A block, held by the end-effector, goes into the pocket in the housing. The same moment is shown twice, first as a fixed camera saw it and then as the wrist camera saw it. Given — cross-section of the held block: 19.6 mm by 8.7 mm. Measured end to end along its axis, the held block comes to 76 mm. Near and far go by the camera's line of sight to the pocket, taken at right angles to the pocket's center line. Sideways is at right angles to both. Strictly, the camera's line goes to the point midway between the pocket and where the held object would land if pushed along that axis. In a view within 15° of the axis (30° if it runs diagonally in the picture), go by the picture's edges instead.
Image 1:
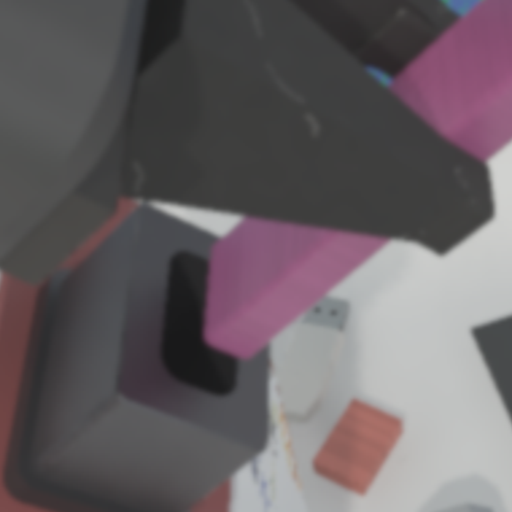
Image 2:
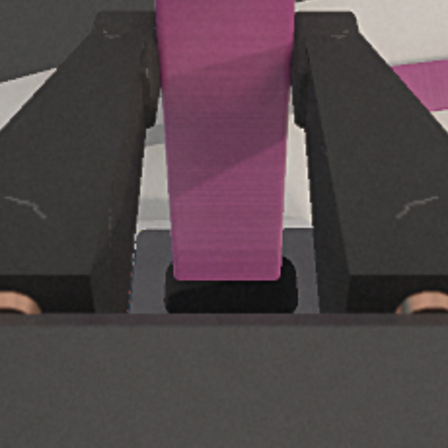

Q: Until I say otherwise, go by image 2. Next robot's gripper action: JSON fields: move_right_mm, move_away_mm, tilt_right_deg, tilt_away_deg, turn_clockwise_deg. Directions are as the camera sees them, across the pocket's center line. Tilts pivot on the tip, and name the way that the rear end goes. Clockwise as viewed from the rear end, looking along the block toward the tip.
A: {"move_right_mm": 0.7, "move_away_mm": -1.1, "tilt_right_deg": 0, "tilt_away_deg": 0, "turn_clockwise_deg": -1}
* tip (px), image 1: (230, 300)
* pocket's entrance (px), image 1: (202, 321)
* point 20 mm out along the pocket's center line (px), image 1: (277, 255)
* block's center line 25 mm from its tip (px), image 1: (328, 215)
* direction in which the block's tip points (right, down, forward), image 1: [-0.65, 0.59, 0.47]
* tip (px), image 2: (227, 261)
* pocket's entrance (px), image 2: (231, 285)
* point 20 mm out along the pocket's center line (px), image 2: (230, 216)
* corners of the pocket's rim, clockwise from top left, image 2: (167, 254), (294, 253), (300, 319), (162, 320)
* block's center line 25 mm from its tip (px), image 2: (226, 167)
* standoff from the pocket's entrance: 6.0 mm
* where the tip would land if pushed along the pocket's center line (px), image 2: (227, 280)
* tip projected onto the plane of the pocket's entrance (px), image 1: (208, 319)
